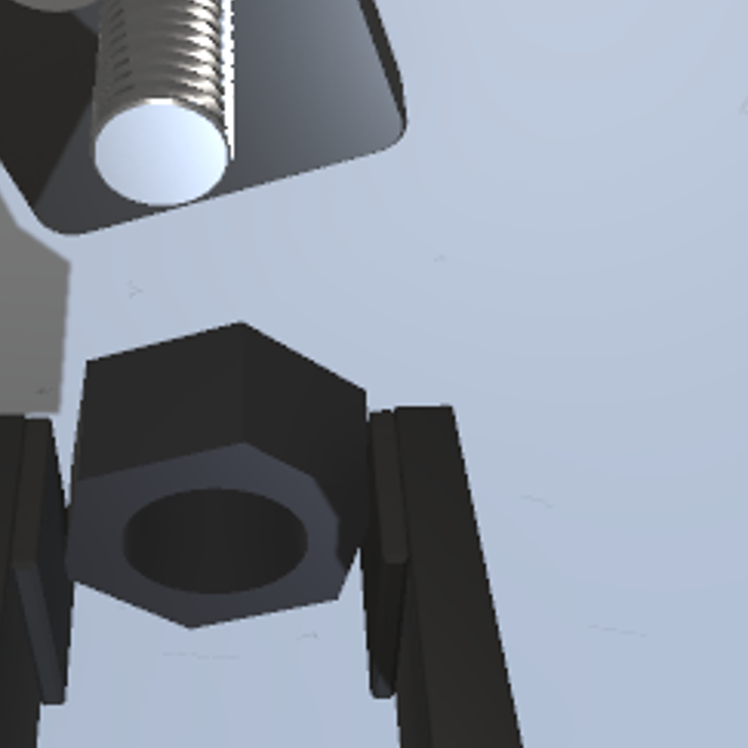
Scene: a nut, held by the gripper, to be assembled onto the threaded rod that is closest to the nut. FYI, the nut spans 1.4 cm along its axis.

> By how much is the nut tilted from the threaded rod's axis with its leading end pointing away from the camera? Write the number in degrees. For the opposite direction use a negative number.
-1

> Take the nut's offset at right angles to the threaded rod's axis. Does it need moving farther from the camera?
No.
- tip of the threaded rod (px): (160, 156)
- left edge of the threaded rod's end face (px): (94, 154)
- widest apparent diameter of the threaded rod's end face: 132 px
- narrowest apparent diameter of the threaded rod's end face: 100 px
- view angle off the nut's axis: 51 degrees
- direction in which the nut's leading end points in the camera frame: [-0.02, -0.76, 0.65]
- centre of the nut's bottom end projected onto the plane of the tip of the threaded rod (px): (215, 166)
